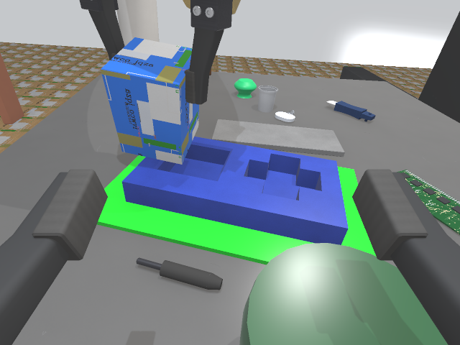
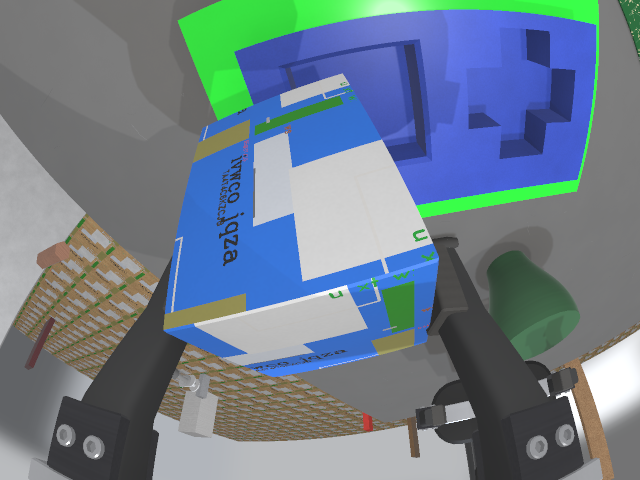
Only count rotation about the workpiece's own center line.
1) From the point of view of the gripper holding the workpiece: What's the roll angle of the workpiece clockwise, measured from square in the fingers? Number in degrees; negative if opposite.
-17.6

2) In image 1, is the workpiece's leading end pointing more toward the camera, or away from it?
away

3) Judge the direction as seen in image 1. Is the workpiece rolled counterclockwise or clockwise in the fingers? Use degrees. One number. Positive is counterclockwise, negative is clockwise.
17.6
